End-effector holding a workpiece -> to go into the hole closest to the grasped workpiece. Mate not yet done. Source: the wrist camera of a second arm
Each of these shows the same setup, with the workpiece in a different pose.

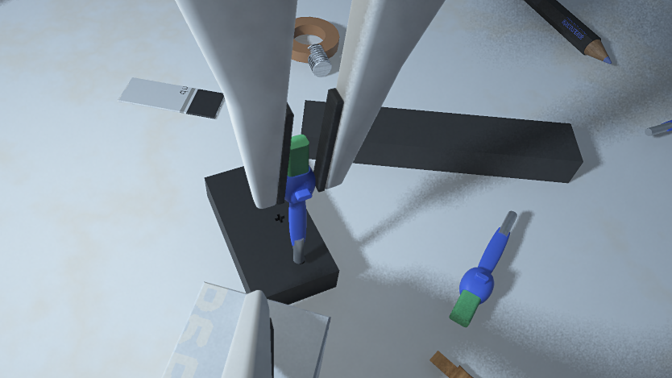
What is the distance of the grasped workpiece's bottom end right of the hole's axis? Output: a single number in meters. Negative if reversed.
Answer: 0.000
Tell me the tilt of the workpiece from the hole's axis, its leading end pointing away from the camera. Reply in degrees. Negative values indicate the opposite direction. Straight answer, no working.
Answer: -5.8
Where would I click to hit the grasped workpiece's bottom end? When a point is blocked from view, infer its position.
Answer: x=298, y=259

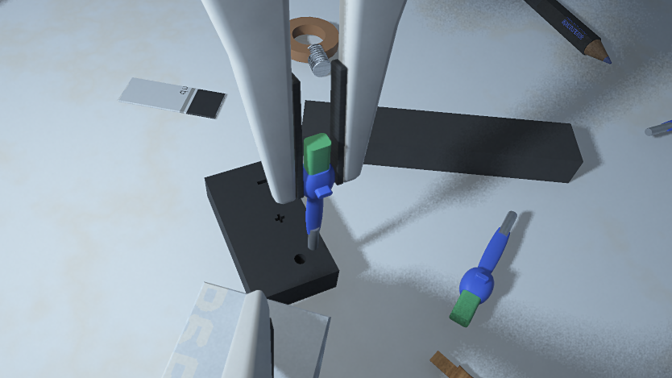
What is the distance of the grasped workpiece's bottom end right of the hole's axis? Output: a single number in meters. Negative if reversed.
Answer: 0.004
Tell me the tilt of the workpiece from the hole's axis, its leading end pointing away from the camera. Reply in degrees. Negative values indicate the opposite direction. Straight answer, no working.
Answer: 1.2
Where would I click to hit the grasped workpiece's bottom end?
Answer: x=313, y=245
